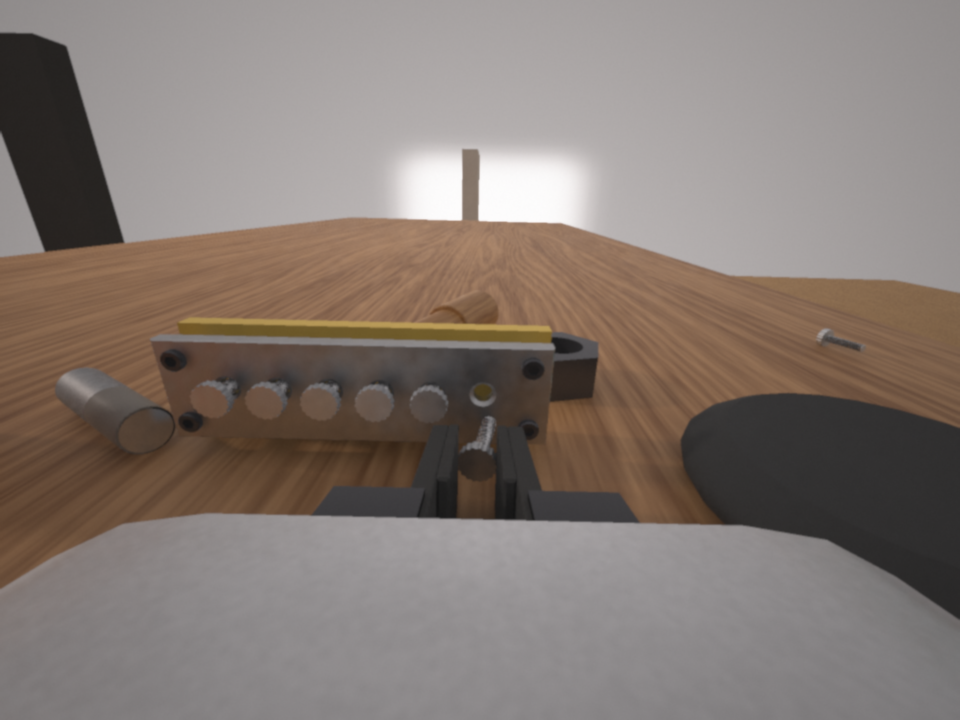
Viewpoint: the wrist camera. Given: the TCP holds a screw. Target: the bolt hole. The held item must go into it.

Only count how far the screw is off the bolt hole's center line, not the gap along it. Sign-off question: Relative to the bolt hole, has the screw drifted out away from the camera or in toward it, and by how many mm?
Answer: Out away from the camera, 8.5 mm

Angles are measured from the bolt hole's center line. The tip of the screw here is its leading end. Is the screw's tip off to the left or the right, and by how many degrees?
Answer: The right, 9°

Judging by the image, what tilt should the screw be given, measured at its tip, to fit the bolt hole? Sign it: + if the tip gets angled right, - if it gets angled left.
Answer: -9°

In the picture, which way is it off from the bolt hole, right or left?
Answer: right

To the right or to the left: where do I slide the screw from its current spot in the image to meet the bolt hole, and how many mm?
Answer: To the left, 1.6 mm

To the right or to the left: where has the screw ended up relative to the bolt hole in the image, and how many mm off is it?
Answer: To the right, 1.6 mm
